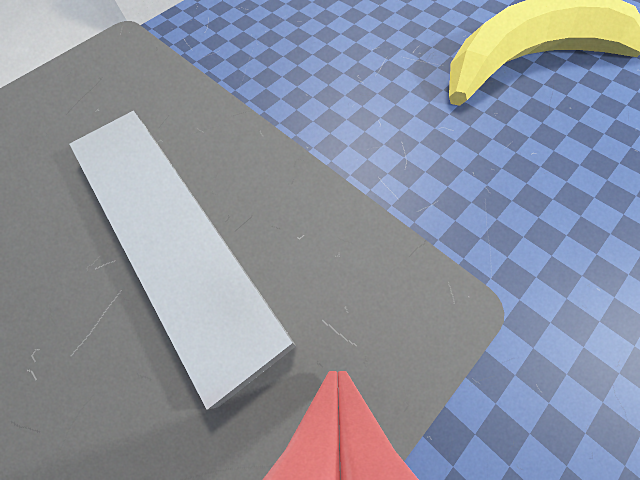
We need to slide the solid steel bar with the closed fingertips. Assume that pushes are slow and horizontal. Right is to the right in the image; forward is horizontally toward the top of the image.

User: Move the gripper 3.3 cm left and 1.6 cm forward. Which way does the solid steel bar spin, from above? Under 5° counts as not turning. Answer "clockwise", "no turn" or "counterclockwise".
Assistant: no turn

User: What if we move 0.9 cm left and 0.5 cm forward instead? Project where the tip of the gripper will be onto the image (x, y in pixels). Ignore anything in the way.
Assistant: (314, 365)

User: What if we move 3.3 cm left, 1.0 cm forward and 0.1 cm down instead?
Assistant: (259, 353)

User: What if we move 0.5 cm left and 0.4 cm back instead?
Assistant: (326, 390)
